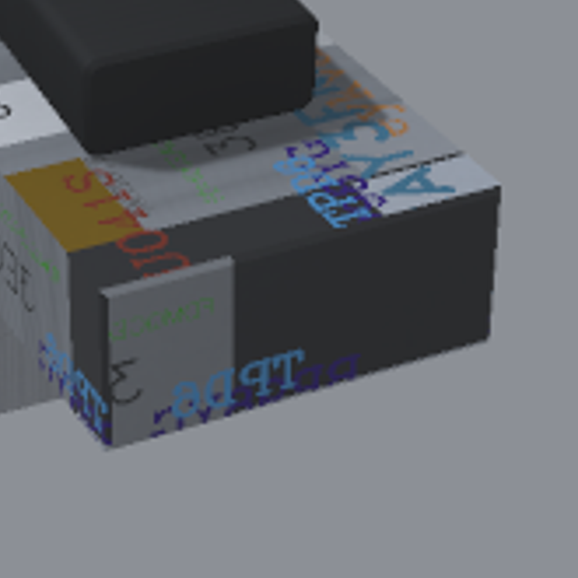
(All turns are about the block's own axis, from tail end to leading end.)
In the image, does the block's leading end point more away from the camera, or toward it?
Toward
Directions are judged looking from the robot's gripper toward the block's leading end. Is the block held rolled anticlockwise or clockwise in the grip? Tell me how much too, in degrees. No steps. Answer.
0.0°
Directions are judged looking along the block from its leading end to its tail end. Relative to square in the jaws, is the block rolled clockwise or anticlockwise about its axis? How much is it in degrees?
0.0°
